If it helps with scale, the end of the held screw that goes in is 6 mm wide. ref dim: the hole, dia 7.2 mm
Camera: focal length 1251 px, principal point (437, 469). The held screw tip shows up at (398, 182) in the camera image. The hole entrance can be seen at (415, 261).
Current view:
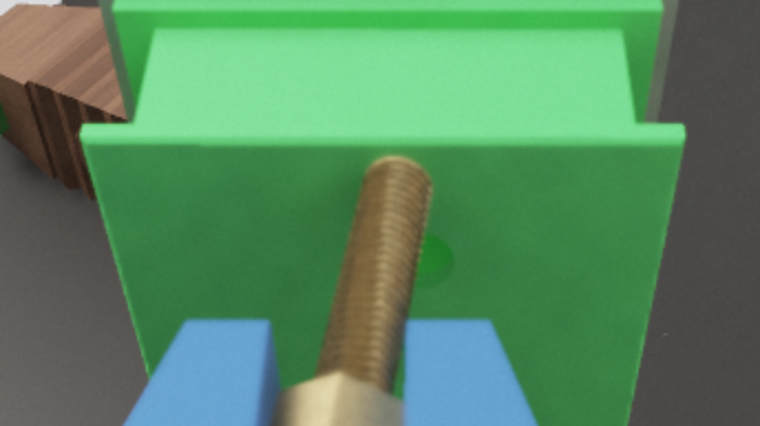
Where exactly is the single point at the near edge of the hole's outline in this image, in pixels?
(416, 232)
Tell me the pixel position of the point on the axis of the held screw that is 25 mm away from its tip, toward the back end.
(348, 411)
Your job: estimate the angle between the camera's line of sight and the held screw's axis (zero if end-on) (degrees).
42°
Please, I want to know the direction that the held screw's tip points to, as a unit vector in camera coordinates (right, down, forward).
[0.13, -0.80, 0.59]
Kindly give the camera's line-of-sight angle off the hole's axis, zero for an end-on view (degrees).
44°
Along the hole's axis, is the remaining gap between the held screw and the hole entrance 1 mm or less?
yes
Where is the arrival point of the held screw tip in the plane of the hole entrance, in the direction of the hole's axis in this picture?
(398, 175)
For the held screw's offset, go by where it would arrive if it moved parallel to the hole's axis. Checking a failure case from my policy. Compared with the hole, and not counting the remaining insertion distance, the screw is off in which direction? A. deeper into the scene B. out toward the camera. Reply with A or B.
B
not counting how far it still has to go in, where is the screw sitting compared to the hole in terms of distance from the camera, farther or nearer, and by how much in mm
nearer, 10 mm
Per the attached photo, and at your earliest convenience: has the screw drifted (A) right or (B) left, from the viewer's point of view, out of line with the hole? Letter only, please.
B
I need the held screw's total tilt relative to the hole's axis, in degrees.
7°
